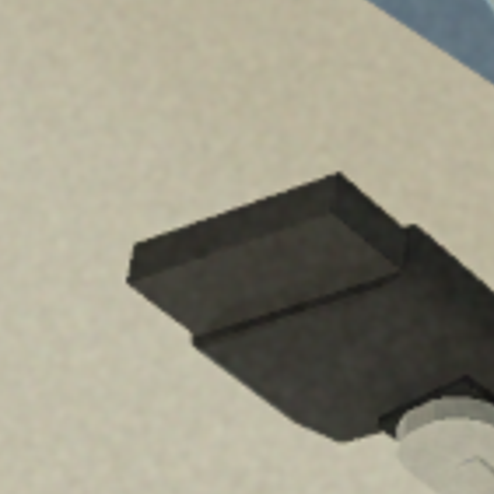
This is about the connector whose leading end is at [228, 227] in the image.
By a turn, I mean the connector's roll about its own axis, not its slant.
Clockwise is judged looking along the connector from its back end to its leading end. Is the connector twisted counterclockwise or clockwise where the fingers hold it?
counterclockwise
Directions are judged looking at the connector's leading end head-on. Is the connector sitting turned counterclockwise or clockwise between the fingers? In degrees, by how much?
9° clockwise
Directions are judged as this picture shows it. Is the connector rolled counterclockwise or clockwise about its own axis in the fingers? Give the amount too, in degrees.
9° clockwise
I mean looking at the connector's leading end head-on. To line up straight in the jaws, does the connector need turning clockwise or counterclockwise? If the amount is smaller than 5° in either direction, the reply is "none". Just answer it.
counterclockwise
